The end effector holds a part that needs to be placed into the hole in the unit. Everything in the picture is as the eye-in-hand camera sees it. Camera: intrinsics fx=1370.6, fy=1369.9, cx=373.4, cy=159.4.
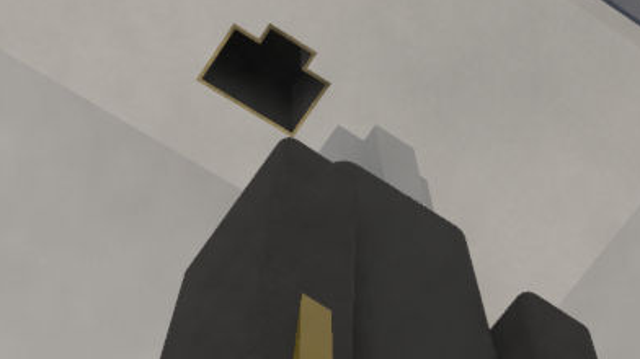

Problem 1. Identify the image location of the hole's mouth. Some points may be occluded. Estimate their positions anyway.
(263, 81)
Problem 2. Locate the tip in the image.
(365, 175)
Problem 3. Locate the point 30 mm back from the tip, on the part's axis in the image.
(382, 313)
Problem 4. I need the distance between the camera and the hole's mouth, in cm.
15.6 cm
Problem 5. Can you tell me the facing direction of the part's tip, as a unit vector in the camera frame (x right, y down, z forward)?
[-0.06, -0.39, 0.92]
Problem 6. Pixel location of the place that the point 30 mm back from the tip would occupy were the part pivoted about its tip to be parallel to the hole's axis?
(382, 313)
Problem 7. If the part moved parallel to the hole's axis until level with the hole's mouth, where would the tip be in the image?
(360, 134)
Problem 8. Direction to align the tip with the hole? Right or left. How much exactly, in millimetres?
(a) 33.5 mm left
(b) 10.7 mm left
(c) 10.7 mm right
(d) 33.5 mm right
b
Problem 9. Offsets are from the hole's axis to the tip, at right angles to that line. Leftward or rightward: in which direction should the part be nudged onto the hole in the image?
Leftward
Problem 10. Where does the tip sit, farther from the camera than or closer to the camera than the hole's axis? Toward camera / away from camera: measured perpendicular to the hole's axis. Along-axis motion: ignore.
Farther
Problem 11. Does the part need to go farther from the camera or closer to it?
Closer to the camera, by 7.0 mm.
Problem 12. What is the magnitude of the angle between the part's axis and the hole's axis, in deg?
0.0°
